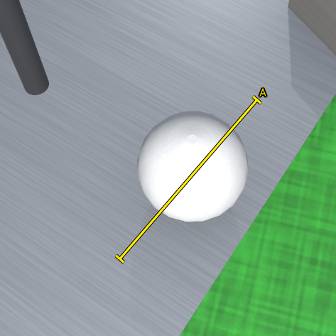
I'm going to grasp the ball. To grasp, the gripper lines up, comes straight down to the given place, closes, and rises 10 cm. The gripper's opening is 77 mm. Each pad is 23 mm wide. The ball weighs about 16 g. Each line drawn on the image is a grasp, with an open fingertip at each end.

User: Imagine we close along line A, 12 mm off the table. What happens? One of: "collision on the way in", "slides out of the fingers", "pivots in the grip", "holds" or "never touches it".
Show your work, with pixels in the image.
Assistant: Open fingertips: [119, 258] and [256, 99]
Way in: clear.
The fingers overlap it by 25 mm from their tips.
Width at the pads: 36 mm
Once gripped, the pads press on it head-on.
Weight: about 16 g
Center of mass: [192, 166], 0 mm horizontally from the middle of where it's gripped
The pads can hold that.
Answer: holds
